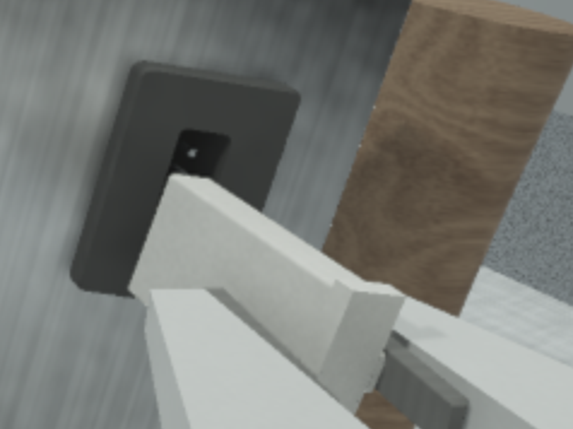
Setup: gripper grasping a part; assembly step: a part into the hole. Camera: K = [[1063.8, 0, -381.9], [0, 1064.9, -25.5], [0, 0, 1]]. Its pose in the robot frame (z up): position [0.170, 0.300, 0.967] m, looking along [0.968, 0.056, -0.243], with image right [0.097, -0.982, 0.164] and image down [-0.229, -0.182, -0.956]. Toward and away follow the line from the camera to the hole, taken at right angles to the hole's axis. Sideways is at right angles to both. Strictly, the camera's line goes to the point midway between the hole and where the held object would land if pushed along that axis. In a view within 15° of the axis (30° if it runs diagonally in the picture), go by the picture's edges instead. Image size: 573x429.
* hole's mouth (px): (187, 193)
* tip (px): (167, 234)
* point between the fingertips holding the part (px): (262, 305)
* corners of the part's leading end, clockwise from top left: (169, 172), (210, 178), (166, 294), (125, 289)
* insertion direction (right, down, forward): [0.00, -0.25, 0.97]
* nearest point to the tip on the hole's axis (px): (201, 205)
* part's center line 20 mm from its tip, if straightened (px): (271, 334)
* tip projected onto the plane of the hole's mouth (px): (154, 222)
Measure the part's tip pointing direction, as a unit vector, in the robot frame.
[0.96, 0.27, 0.01]
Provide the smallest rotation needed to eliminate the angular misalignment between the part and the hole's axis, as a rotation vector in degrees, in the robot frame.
[0, 0, -10]
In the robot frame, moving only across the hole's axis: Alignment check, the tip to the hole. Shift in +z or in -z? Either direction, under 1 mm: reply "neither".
+z
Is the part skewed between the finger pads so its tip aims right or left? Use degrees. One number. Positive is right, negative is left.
-10
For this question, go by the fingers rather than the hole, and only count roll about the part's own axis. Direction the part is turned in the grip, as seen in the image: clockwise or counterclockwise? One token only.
clockwise
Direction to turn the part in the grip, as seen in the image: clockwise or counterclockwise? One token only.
counterclockwise
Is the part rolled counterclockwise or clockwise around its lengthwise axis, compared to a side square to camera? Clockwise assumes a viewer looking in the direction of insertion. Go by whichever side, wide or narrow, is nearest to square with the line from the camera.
counterclockwise
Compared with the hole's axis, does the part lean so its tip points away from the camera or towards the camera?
towards
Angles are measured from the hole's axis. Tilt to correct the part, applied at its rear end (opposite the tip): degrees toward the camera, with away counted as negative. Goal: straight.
9°
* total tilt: 10 deg
